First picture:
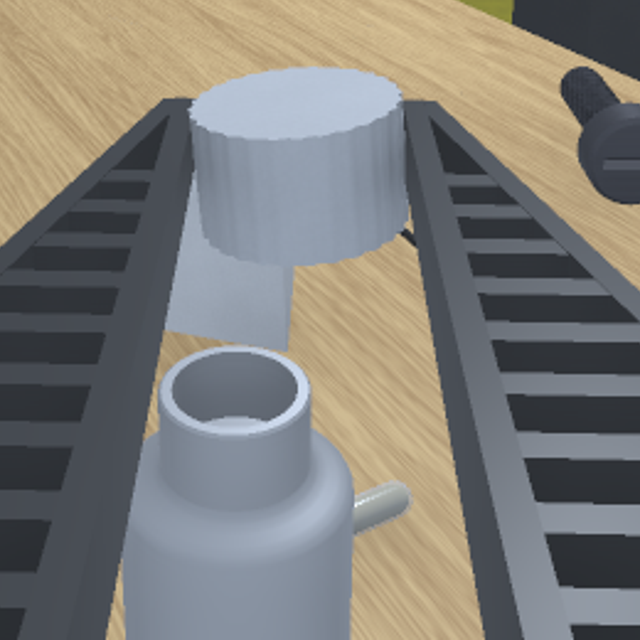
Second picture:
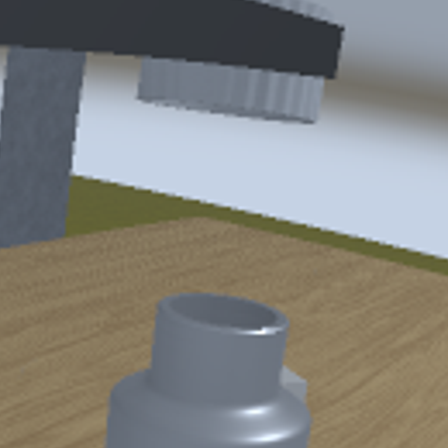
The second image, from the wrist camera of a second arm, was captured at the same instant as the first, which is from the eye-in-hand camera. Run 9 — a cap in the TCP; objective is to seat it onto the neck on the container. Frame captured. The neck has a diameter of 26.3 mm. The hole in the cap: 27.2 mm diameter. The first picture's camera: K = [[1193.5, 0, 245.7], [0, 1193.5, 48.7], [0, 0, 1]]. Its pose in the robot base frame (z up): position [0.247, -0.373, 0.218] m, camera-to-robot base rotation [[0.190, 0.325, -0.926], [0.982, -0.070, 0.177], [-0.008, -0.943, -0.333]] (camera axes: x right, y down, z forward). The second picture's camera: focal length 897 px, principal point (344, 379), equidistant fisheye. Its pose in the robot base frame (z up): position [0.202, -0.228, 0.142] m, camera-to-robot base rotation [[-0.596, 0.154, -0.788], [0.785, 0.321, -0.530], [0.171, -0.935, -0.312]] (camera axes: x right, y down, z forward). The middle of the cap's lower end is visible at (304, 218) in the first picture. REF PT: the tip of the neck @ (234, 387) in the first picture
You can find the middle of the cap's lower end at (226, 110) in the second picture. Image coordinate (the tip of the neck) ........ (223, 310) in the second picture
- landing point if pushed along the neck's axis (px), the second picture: (195, 331)
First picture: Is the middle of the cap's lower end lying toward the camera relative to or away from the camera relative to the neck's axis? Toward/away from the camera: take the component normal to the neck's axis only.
toward
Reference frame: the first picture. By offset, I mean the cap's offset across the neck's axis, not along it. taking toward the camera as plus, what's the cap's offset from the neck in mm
+14 mm
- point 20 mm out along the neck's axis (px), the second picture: (238, 210)
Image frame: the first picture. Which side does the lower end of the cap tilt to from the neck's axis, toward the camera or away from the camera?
toward
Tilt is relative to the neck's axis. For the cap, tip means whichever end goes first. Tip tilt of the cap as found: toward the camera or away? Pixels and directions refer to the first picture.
As found, the tip is tilted 3° toward the camera.
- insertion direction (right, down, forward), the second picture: [-0.17, 0.93, 0.31]
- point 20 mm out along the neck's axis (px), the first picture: (233, 284)
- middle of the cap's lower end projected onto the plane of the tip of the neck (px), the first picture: (302, 438)
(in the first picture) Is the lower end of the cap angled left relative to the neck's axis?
no
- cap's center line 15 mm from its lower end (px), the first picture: (296, 123)
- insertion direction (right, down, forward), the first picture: [0.01, 0.94, 0.33]
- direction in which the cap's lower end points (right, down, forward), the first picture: [0.09, 0.95, 0.29]
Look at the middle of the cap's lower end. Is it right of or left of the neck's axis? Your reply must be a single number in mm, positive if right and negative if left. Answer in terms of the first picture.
+11
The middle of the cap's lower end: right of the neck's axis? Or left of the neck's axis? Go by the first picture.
right
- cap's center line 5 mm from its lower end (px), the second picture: (231, 81)
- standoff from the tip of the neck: 39 mm
